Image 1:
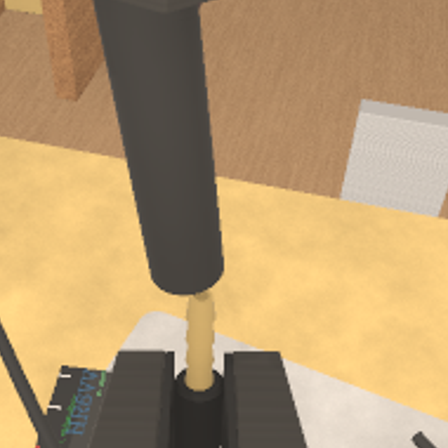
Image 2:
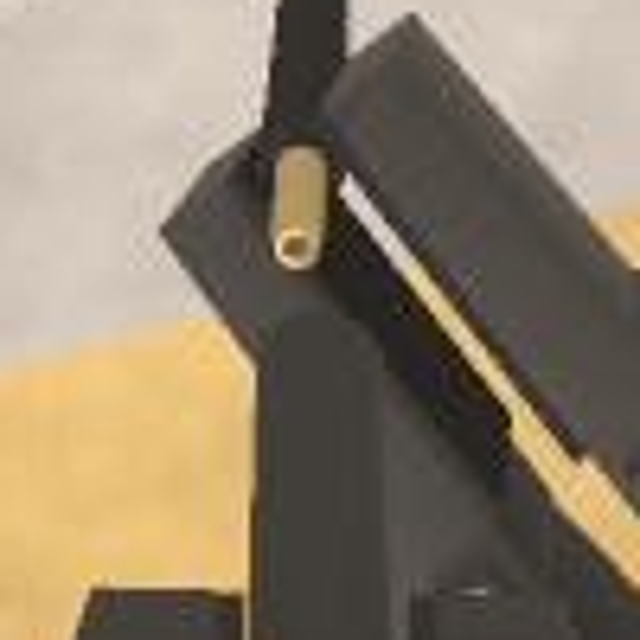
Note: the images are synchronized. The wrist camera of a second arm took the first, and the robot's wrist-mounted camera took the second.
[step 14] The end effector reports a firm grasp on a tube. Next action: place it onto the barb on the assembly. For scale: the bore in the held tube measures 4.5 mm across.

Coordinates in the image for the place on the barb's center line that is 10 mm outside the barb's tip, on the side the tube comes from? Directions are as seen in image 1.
(202, 232)
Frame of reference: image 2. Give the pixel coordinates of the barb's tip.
(296, 248)
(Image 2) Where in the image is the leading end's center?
(318, 356)
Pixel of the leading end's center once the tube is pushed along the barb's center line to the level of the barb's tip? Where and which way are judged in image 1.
(187, 319)
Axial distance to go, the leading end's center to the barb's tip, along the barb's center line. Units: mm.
8.0 mm
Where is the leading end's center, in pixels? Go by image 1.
(187, 269)
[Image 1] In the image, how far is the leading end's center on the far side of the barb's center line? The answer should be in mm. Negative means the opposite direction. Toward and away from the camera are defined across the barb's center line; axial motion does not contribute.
-5.1
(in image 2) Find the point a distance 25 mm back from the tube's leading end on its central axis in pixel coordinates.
(319, 606)
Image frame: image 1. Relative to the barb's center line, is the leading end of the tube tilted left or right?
Right
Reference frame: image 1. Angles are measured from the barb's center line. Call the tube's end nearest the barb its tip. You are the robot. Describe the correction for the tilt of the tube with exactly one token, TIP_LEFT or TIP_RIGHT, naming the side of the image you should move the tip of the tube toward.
TIP_LEFT
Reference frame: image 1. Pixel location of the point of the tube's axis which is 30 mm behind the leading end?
(151, 38)
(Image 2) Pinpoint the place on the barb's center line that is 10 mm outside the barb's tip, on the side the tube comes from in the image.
(292, 305)
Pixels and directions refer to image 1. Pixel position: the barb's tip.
(201, 295)
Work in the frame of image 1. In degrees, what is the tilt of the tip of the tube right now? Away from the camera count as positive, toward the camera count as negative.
+10°
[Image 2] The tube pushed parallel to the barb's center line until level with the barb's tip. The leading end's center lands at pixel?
(319, 309)
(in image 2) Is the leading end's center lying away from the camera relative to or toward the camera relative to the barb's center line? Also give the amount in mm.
Away, 5.0 mm
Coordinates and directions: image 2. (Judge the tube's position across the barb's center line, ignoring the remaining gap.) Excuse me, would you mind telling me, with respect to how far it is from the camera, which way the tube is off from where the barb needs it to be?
Too far from the camera
